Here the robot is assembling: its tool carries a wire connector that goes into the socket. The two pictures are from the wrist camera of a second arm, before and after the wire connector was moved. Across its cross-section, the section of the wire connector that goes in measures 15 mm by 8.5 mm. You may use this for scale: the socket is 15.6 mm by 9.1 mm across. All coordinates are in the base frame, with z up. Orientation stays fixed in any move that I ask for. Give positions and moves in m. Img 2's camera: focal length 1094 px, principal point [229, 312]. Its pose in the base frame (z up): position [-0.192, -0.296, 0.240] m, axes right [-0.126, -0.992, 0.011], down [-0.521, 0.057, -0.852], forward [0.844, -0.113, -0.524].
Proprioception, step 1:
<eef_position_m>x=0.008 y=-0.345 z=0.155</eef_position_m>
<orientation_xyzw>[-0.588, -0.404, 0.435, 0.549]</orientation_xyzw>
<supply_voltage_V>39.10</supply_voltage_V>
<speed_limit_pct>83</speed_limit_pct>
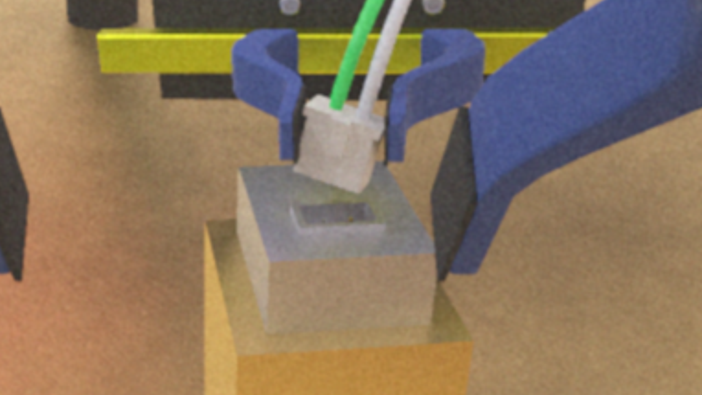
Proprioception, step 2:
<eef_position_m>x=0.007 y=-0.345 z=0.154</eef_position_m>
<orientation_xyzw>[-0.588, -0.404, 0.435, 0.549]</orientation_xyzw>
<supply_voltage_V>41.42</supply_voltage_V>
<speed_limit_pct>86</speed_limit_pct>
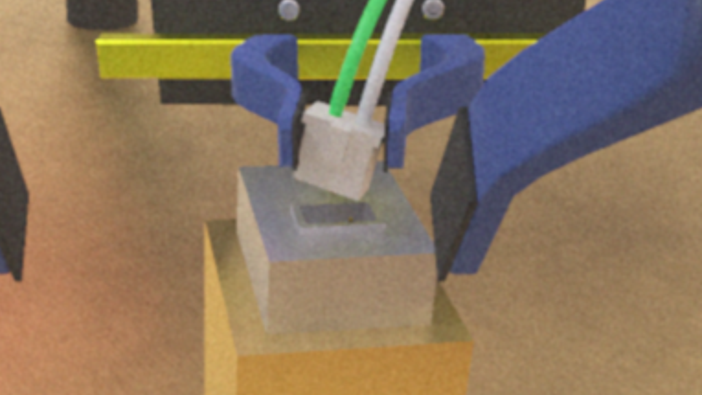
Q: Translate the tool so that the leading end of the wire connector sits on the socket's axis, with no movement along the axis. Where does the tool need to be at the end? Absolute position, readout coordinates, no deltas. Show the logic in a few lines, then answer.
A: Now at x=0.007 y=-0.345 z=0.154
Move by x=0.002 y=-0.002 z=0.000
x: 0.007 + 0.002 = 0.009
y: -0.345 - 0.002 = -0.347
z: 0.154 + 0.000 = 0.154
So: x=0.009 y=-0.347 z=0.154

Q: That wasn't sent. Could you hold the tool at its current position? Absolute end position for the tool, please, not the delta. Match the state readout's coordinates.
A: x=0.007 y=-0.345 z=0.154

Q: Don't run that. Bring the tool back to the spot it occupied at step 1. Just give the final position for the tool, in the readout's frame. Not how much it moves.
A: x=0.008 y=-0.345 z=0.155
